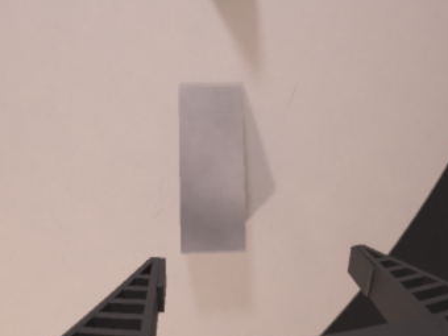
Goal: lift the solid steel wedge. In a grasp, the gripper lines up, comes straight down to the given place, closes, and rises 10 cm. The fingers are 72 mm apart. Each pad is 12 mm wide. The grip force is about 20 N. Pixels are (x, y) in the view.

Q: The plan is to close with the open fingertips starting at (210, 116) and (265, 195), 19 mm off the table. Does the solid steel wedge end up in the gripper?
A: No
